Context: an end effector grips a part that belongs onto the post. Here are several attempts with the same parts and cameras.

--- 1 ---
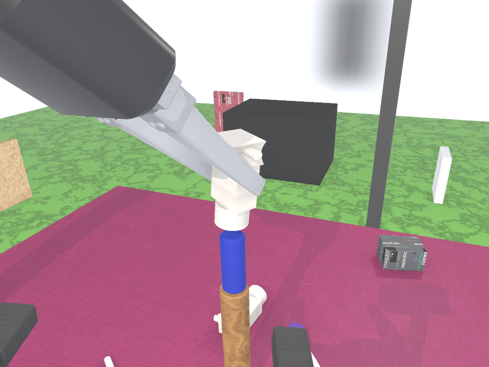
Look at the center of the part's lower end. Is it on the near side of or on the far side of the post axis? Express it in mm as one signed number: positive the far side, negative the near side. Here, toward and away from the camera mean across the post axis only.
-3.9
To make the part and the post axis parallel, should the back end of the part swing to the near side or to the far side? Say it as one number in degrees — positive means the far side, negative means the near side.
+2
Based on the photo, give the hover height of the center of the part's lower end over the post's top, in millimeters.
12.8 mm

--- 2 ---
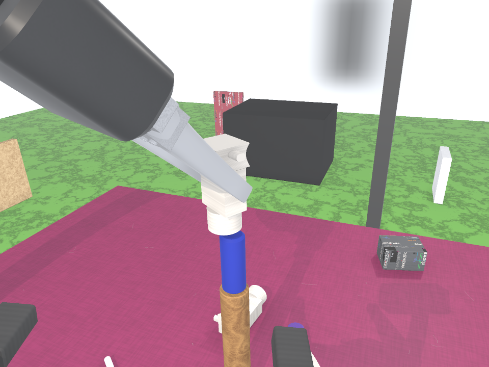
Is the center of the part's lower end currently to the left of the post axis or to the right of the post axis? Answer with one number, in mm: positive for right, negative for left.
-5.1
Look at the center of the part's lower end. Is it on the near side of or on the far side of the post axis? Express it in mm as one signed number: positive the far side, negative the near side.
-3.9
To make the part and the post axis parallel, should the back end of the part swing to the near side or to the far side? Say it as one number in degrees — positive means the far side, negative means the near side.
0
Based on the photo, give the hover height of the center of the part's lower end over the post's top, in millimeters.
8.9 mm

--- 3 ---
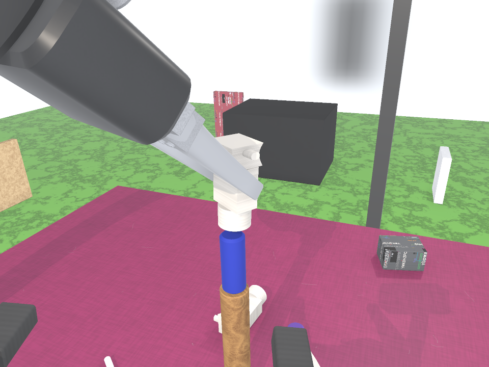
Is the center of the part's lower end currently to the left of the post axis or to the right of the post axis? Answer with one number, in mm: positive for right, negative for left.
+2.1
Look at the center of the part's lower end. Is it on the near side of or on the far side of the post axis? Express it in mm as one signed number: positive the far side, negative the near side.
+3.8
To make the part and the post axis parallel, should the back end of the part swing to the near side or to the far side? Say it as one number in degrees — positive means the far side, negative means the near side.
-1
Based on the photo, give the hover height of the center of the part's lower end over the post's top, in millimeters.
6.9 mm

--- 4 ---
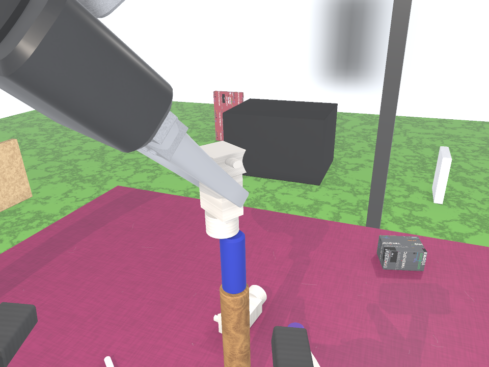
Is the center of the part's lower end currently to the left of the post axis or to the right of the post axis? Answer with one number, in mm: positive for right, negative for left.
-7.1
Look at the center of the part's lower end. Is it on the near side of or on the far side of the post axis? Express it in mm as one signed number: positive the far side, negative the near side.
+3.7
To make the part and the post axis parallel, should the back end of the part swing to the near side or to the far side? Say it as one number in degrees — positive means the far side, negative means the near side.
0
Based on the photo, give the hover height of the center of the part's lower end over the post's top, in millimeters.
1.5 mm

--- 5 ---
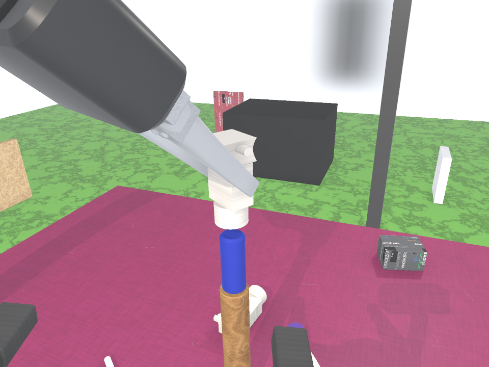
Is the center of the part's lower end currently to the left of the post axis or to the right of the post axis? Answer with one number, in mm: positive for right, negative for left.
0.0
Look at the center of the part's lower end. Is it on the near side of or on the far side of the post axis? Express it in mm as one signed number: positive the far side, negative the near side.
0.0
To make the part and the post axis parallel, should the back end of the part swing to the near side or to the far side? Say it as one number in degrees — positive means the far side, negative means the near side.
0
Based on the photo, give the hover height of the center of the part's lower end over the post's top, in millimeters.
11.1 mm
